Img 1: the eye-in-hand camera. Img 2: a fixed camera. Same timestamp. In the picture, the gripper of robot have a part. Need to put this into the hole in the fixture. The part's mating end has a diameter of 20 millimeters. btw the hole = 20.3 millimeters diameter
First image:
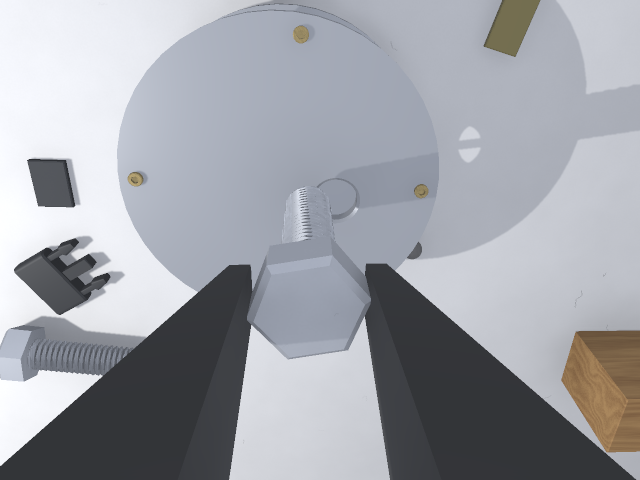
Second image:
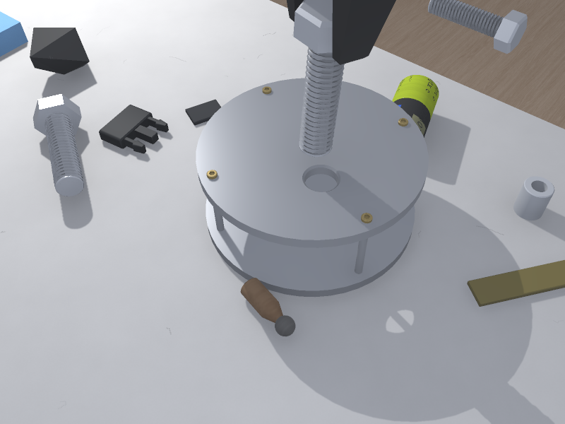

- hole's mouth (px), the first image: (335,201)
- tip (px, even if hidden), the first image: (308,206)
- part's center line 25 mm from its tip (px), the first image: (308,228)
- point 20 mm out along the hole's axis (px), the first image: (338,219)
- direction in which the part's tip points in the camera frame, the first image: [-0.04, -0.40, 0.92]
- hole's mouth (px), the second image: (321,178)
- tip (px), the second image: (315,146)
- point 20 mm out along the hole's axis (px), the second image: (322,153)
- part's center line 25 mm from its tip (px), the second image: (319,113)
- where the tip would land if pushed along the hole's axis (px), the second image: (314,163)
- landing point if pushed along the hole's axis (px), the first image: (308,194)
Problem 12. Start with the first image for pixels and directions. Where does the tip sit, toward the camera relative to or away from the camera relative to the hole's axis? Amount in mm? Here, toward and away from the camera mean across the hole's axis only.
toward, 4 mm
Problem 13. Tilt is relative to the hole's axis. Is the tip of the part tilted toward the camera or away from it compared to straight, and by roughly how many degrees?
Away from the camera, 4.2°
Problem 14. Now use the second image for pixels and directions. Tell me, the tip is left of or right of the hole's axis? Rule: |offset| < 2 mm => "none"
left
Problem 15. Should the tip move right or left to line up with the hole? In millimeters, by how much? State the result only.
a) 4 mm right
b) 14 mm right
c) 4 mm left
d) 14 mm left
a
